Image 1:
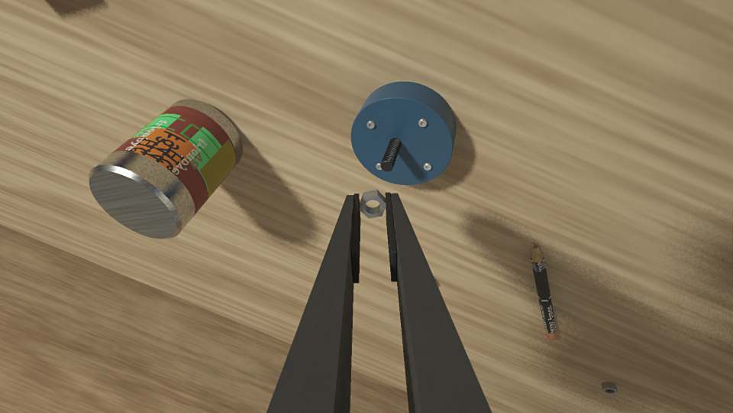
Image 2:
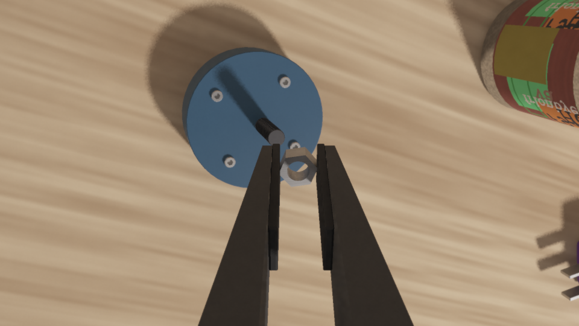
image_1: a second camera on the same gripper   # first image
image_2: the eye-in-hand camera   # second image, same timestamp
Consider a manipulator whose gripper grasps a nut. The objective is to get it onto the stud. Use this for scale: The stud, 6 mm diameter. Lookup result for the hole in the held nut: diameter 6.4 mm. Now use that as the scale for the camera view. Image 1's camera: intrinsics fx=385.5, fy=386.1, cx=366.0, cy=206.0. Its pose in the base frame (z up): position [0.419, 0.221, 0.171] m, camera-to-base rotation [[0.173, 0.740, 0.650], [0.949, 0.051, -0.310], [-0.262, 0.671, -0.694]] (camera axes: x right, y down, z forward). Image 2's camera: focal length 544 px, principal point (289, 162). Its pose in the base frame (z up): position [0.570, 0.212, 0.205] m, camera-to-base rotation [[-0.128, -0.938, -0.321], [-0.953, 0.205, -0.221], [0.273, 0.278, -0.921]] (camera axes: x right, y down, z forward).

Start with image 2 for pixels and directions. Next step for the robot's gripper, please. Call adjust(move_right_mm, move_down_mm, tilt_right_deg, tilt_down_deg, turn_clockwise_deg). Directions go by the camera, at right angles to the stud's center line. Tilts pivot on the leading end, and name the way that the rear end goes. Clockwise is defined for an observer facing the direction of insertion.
adjust(0.0, -1.2, 15, -13, 0)
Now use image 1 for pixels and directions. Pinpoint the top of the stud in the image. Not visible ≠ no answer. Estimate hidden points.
(386, 166)
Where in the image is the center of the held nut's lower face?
(372, 200)
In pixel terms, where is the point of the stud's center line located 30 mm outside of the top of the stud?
(369, 212)
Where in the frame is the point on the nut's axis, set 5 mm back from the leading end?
(372, 207)
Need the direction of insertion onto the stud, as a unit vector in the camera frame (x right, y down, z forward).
[0.26, -0.67, 0.69]
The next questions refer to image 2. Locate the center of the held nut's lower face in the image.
(297, 162)
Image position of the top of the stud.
(276, 138)
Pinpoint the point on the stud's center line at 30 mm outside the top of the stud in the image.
(303, 163)
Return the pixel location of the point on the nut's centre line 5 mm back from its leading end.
(298, 171)
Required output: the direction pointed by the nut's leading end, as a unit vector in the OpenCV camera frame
[0.00, -0.50, 0.87]
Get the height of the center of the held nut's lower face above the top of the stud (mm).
24.5 mm
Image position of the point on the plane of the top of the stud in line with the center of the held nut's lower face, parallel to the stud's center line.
(276, 141)
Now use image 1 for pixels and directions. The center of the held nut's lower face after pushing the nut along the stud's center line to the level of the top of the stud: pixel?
(386, 164)
